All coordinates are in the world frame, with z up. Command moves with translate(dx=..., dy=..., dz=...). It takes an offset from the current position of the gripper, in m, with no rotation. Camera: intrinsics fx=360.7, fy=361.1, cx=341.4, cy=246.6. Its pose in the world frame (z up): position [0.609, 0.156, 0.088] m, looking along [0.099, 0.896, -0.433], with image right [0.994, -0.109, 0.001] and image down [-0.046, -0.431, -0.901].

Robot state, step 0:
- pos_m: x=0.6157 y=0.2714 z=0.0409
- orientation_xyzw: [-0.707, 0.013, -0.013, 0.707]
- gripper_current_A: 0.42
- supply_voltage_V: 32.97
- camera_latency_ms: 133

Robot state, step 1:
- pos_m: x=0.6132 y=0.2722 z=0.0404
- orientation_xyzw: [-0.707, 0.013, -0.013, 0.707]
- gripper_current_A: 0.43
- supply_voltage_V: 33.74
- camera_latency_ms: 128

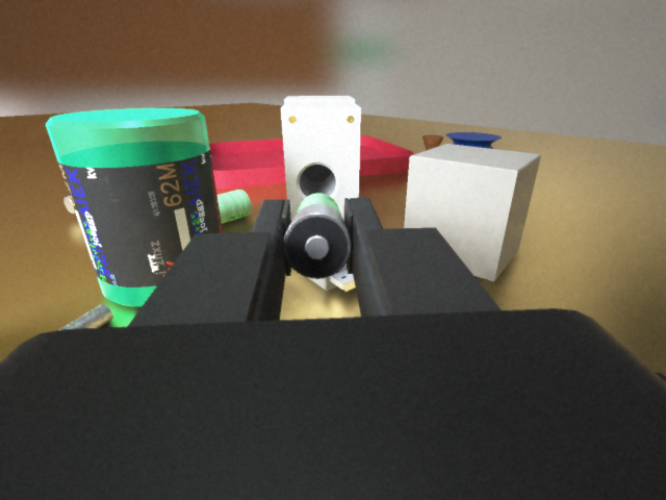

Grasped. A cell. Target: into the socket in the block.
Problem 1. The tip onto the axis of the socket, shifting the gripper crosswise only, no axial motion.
translate(dx=0.0000, dy=0.0000, dz=0.0000)
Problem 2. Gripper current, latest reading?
0.43 A
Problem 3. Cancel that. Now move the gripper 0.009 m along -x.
translate(dx=-0.0090, dy=0.0000, dz=0.0000)
